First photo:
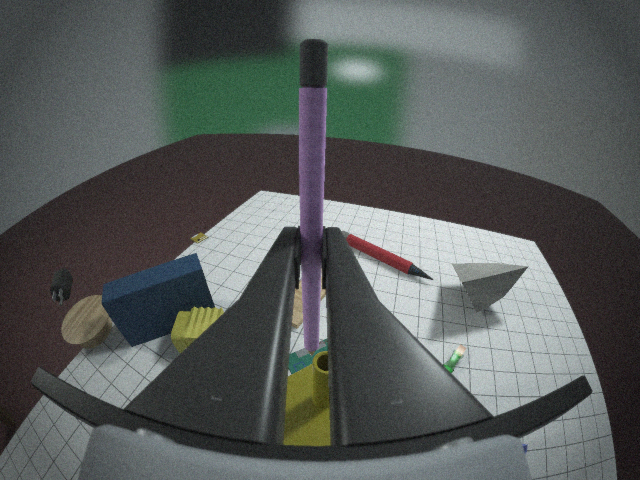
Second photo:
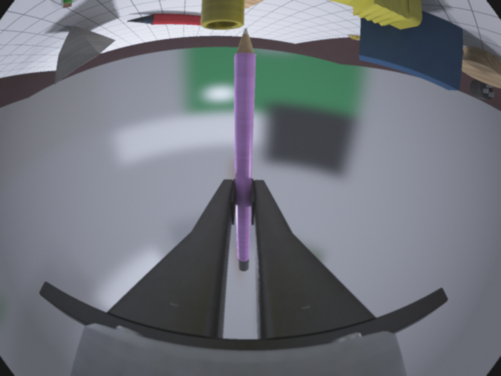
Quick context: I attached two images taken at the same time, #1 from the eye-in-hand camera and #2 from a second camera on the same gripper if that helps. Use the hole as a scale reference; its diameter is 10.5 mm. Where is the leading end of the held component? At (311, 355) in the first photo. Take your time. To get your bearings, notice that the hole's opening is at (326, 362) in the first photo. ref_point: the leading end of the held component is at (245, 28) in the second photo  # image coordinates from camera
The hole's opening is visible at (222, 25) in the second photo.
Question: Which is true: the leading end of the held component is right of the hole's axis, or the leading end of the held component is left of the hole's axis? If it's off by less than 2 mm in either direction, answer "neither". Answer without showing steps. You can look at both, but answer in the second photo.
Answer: right
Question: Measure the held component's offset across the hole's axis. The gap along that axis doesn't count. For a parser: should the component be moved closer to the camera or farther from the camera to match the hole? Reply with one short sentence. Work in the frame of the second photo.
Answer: It should be moved closer to the camera.
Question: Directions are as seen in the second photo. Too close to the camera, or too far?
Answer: Too far.
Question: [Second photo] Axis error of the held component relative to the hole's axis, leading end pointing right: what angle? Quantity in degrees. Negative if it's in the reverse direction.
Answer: 0
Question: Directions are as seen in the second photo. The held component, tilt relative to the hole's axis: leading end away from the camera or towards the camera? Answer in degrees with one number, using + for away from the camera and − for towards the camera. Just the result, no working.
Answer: 0
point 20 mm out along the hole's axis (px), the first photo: (328, 341)
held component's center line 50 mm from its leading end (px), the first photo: (311, 291)
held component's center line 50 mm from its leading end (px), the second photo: (243, 150)
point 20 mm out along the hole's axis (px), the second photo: (222, 77)
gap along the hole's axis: 0.000 m
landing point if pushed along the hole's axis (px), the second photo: (245, 27)
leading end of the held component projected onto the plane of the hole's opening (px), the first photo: (311, 355)
